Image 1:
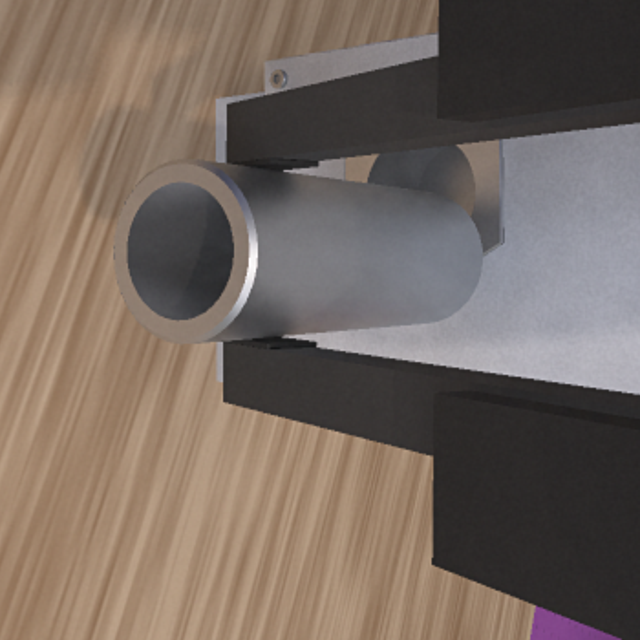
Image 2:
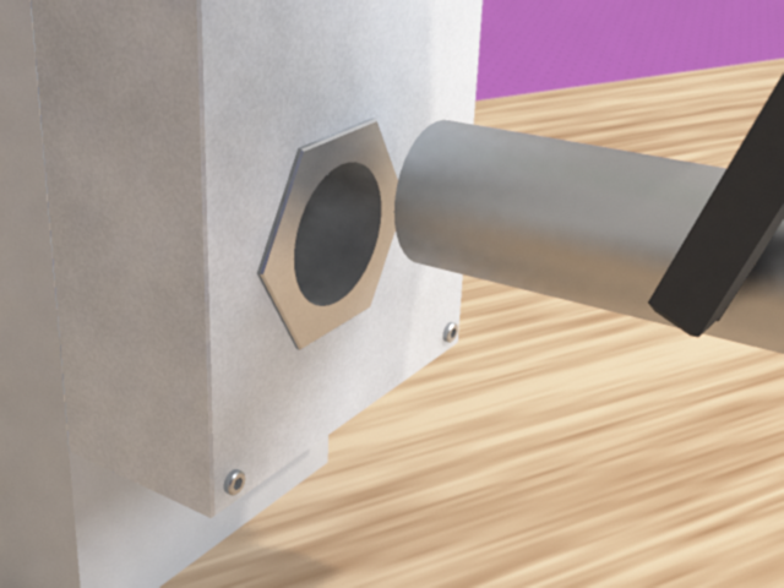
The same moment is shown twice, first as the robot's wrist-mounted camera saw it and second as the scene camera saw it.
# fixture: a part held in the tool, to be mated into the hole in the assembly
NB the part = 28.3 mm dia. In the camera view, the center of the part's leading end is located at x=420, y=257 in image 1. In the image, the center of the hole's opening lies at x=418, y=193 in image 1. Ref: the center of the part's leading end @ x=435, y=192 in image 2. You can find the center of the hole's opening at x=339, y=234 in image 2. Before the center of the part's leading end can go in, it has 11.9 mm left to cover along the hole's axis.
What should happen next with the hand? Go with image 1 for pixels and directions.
Swing the part's rear end 3.4 deg to the far side, pivoting on its leading end. Shift the part 14.0 mm toward the top of the picture and 8.4 mm to the far side. Then push it straight in.

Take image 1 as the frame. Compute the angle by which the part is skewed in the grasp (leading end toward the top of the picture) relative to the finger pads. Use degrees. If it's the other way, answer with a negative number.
-0.4
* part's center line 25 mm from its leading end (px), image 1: x=362, y=256
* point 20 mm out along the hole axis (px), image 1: x=370, y=188
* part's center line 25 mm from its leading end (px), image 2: x=550, y=217
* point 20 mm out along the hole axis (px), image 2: x=427, y=262
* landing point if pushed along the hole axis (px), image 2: x=384, y=178
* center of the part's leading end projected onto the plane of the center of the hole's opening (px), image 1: x=447, y=257
